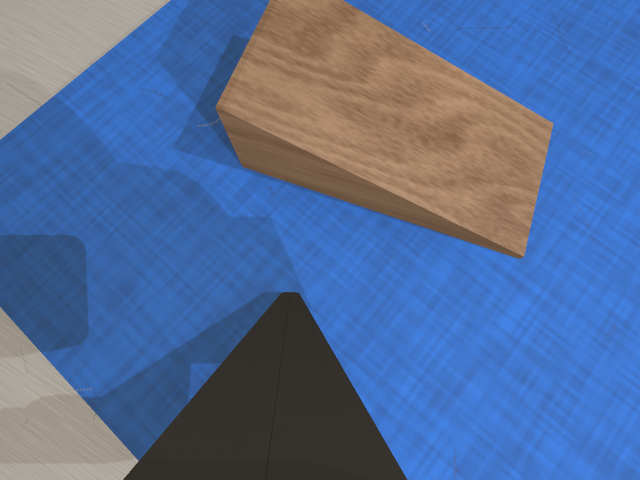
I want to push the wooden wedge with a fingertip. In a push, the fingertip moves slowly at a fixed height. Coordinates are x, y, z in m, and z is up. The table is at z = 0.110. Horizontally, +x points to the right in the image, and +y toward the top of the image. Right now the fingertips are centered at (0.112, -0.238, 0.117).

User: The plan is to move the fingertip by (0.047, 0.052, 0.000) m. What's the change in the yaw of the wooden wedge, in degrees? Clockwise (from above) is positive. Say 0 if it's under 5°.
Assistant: -35

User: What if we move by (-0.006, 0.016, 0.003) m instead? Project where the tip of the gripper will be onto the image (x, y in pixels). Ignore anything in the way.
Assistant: (271, 243)
